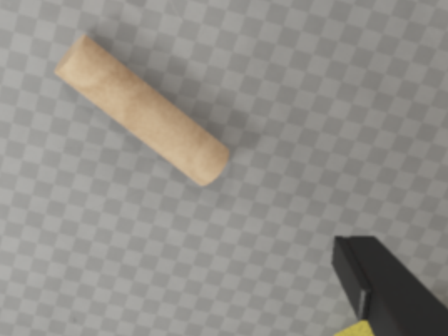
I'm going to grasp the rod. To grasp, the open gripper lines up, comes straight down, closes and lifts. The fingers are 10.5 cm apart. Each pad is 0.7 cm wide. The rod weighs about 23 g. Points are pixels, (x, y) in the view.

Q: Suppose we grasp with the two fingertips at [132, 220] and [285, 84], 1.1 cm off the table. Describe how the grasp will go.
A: It's held firmly, and lifts cleanly.
